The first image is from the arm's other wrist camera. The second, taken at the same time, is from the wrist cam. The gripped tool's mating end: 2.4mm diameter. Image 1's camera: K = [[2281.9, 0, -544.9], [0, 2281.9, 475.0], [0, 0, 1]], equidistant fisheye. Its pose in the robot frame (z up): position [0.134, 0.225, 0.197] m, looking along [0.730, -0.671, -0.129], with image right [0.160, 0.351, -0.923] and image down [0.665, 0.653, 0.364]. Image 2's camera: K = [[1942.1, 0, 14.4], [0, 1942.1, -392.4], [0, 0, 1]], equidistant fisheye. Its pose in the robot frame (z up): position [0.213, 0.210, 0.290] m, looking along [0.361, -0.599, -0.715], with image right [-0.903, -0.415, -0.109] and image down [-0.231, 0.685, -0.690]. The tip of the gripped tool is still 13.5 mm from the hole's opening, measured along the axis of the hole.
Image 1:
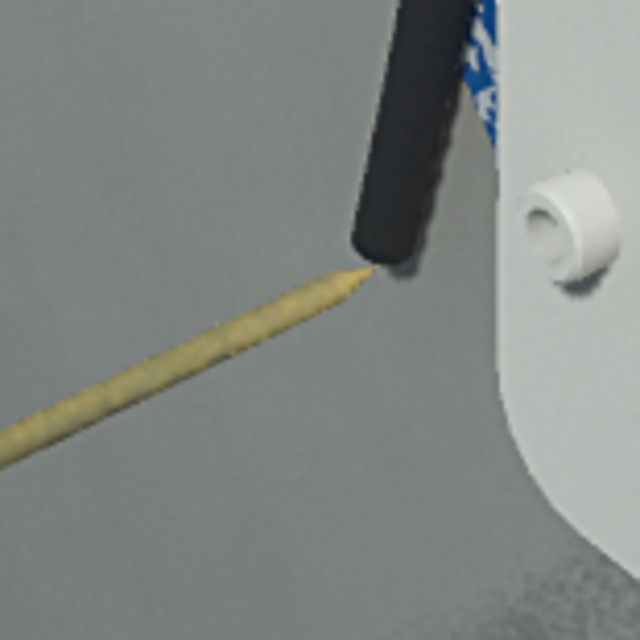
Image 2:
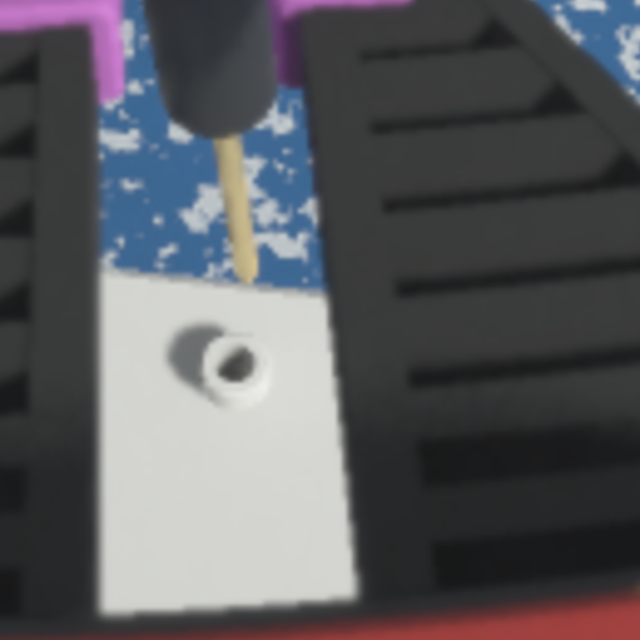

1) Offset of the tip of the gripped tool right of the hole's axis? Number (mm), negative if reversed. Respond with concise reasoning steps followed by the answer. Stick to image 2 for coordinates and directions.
Leading end at (248, 284), hole at (234, 362)
Gap along the axis ≈ 13.5 mm
Pushed straight in, it lands at (249, 335)
Its miss has a component of 14.8 px right
Scale that way ≈ 9.76 px/mm
Offset = 14.8 / 9.76 = 1.5 mm
So: 1.5
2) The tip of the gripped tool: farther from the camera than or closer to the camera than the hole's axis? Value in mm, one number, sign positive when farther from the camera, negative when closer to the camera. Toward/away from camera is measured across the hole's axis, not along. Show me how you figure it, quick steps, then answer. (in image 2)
Image 2: leading end at (248, 284), hole at (234, 362)
Image 1: leading end at (373, 268), hole at (545, 236)
Let g be the gap along the axis, d the offset away from image 2's camera, and s the offset to the right in image 2
s ≈ 1.5 mm
In image 2 it looks 7.7 mm out along the axis: 0.37 g + 0.93 d - 0.01 s = 7.7
In image 1 it looks 12.1 mm out along the axis: 0.82 g + 0.5 d - 0.29 s = 12.1
Solving: g = 13.5 mm, d = 2.9 mm
So: 2.9
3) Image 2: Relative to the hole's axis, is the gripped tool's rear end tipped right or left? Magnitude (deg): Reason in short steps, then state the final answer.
Leading end at (248, 284)
50 mm back along its center line: (209, 23)
If it were straight, that would be at (242, 17)
The difference has a component of 32.7 px left
At about 13.24 px/mm, that's 32.7 / 13.24 = 2.5 mm
Its rear end leans asin(2.5 / 50) = 3° that way, so its leading end points right
So: Left, 3°
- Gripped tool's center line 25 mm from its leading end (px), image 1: (77, 412)
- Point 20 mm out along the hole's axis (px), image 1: (326, 332)
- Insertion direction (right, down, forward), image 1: [0.92, -0.36, 0.13]
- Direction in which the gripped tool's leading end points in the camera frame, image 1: [0.91, -0.41, 0.11]
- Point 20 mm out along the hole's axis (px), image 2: (232, 285)
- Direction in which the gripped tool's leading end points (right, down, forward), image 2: [0.16, 0.68, 0.71]
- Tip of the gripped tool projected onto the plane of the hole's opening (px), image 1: (516, 206)
